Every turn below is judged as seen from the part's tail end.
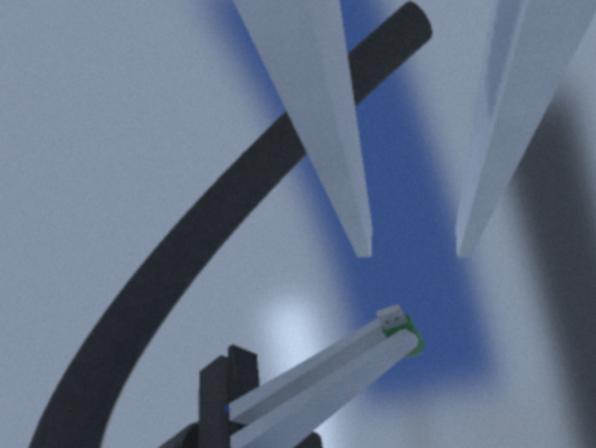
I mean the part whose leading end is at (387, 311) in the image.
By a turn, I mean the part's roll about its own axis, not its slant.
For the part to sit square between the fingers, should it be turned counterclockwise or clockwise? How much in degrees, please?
clockwise, 7°
